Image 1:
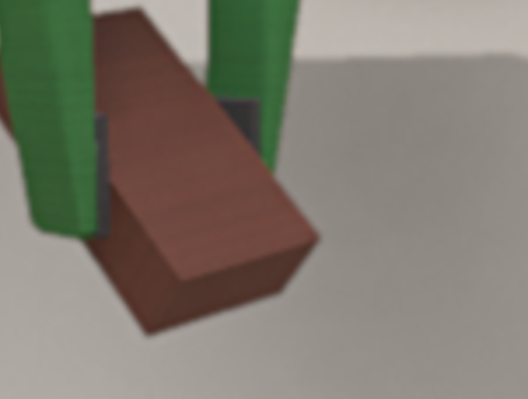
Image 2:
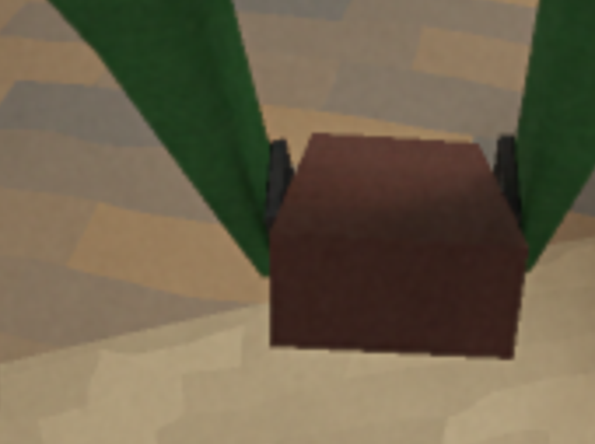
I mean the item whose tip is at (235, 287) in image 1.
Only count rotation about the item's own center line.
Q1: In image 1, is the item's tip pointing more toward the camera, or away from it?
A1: toward
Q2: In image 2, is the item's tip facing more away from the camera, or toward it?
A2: away
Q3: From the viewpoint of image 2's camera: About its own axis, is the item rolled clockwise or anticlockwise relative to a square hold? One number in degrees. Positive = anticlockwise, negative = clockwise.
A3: -5
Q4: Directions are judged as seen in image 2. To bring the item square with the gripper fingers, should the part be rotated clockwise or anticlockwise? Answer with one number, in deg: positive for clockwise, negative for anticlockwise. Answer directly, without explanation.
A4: -5
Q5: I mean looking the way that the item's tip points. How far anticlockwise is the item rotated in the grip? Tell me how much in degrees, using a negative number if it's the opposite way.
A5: -5
